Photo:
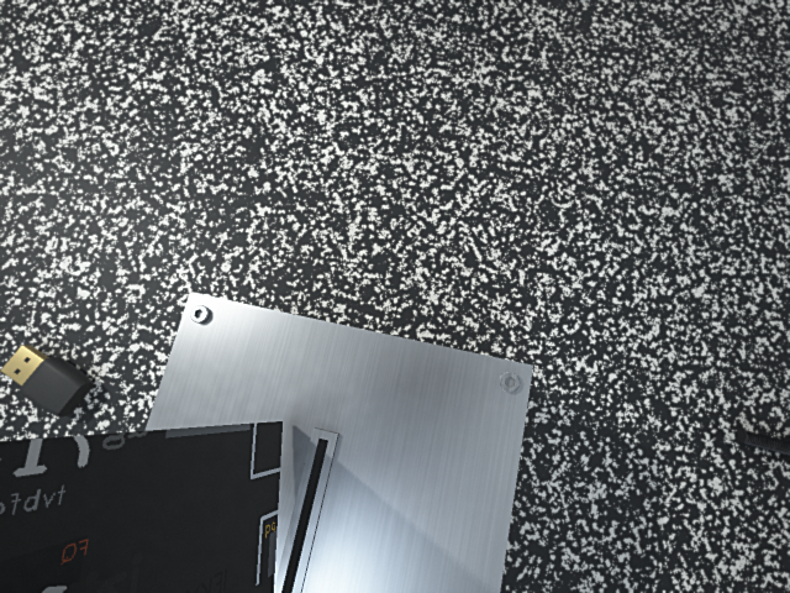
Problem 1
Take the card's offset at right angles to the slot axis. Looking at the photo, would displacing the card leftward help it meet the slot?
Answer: No
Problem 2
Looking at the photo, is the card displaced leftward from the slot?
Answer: Yes
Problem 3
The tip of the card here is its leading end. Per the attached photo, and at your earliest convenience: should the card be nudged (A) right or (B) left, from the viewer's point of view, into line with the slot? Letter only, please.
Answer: A
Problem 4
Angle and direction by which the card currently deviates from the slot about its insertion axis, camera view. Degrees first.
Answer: 15° counterclockwise
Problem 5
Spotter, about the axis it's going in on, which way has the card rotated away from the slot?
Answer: Counterclockwise
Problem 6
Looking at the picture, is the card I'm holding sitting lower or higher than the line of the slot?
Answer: higher
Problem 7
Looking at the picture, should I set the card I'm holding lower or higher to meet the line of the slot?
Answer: lower
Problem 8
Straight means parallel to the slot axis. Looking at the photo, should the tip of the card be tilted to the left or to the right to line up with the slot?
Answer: To the left.
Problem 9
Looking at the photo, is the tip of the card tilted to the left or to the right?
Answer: To the right.
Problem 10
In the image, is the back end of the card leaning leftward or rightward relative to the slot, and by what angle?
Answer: Leftward, 13°
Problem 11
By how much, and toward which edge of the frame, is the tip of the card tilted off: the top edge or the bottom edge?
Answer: 4° toward the bottom edge
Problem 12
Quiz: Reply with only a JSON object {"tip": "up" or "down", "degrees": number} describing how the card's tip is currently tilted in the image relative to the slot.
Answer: {"tip": "down", "degrees": 4}
